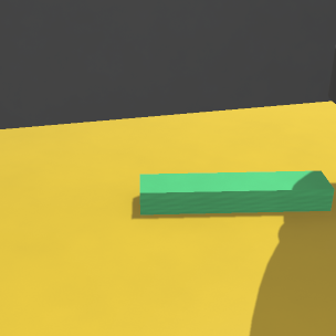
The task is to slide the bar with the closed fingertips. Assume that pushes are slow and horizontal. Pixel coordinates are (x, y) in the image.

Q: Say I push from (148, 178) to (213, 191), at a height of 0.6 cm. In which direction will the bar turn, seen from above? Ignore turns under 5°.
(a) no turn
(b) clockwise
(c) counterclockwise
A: c
